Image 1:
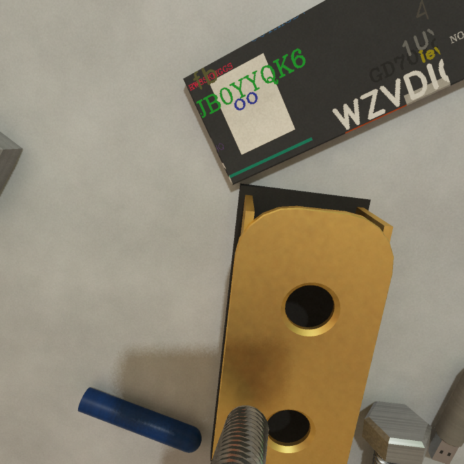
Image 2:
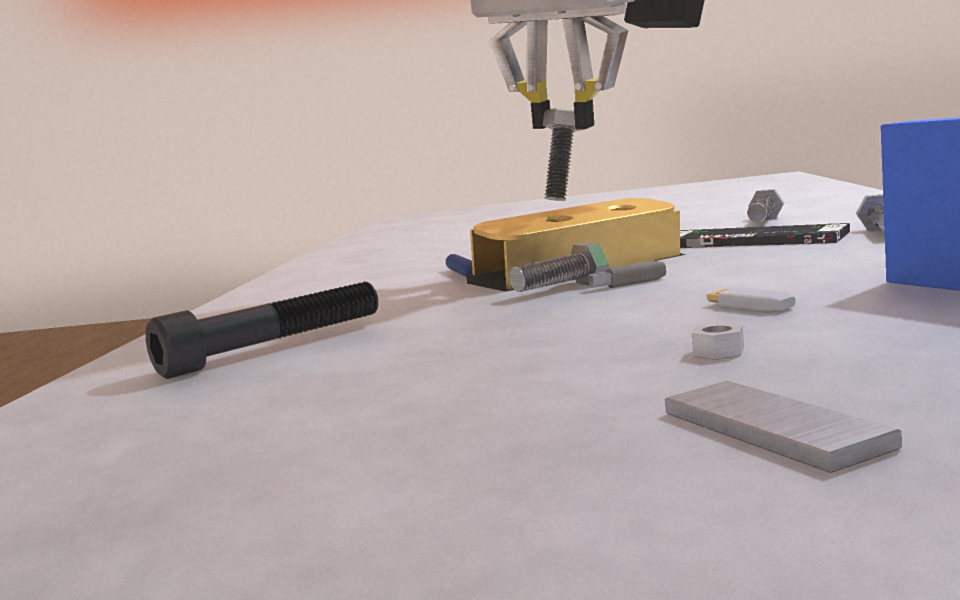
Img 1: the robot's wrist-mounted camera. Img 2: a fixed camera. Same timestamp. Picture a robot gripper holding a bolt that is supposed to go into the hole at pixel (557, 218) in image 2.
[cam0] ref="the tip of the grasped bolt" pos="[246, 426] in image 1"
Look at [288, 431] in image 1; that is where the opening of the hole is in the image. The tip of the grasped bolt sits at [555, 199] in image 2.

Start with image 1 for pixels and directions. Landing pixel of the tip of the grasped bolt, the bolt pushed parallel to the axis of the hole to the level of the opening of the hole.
[246, 407]
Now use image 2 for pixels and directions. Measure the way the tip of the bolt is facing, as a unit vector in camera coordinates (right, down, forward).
[-0.11, 0.99, 0.02]
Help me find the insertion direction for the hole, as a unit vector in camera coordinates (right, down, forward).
[0.06, 0.96, 0.28]
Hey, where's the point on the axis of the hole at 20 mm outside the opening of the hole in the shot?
[556, 189]
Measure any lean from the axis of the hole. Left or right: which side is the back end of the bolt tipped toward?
Right
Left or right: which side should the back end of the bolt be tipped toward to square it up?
Left
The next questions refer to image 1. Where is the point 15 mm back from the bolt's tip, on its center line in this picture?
[241, 449]
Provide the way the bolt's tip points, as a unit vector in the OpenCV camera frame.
[0.15, 0.03, 0.99]
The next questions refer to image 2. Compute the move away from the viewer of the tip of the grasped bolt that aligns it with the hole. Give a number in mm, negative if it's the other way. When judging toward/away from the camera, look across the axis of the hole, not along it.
-19.8
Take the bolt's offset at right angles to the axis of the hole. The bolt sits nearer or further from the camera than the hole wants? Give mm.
Further, 19.8 mm.
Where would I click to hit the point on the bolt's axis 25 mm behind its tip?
[559, 163]
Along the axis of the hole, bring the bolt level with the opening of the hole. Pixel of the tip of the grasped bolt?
[555, 213]
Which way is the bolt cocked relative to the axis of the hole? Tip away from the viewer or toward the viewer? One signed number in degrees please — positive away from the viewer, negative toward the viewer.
-16
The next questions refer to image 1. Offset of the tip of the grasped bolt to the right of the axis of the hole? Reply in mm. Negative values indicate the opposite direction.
-15.4
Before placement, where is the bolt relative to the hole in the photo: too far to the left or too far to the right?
It's too far to the left.
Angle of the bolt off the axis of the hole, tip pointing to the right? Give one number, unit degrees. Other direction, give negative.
5
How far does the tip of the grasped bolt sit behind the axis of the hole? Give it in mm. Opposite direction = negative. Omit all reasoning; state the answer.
-12.6
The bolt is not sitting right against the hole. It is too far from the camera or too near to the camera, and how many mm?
Too near to the camera, by 12.6 mm.
